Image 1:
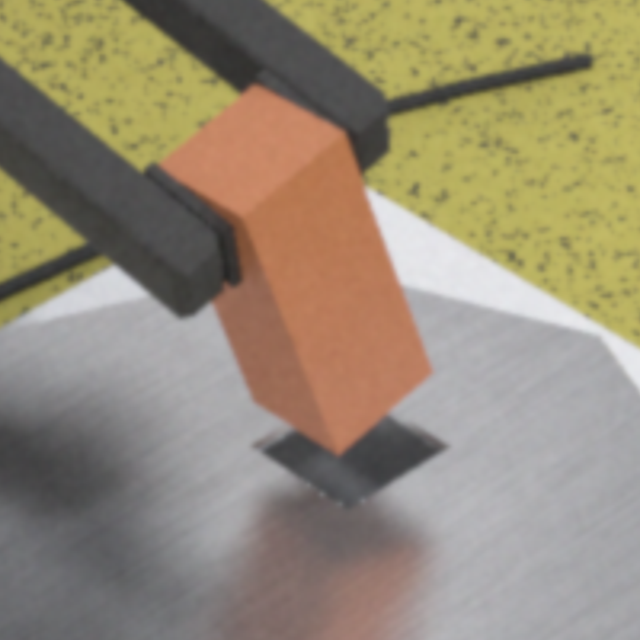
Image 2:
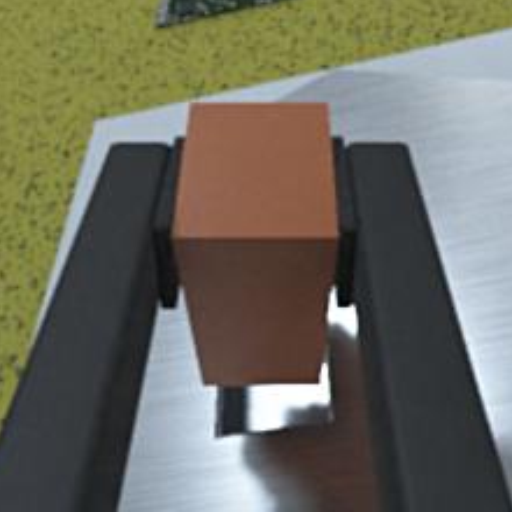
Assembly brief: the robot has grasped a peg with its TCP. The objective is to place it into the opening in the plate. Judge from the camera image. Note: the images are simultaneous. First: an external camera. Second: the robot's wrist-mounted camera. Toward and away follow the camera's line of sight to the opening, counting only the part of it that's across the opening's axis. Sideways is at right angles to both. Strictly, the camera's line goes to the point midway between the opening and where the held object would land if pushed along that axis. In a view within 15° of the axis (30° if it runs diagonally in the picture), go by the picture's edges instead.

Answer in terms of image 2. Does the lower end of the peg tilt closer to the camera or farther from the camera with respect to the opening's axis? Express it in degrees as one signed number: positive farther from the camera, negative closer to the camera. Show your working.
Lower end at (263, 322)
50 mm back along its center line: (257, 172)
If it were straight, that would be at (168, 153)
The difference has a component of 55.2 px closer to the camera
At about 5.11 px/mm, that's 55.2 / 5.11 = 10.8 mm
Its tail end leans asin(10.8 / 50) = 12° that way, so its lower end points farther from the camera
Answer: 12
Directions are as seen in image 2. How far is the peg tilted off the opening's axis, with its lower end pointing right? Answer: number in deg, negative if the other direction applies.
-10
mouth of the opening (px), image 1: (350, 446)
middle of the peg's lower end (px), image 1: (343, 387)
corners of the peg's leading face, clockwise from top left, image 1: (253, 402), (347, 322), (433, 372), (338, 455)
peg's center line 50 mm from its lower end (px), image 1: (252, 159)
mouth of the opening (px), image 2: (271, 363)
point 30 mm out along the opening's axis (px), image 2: (225, 283)
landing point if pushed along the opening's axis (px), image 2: (282, 356)
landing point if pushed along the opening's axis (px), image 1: (344, 455)
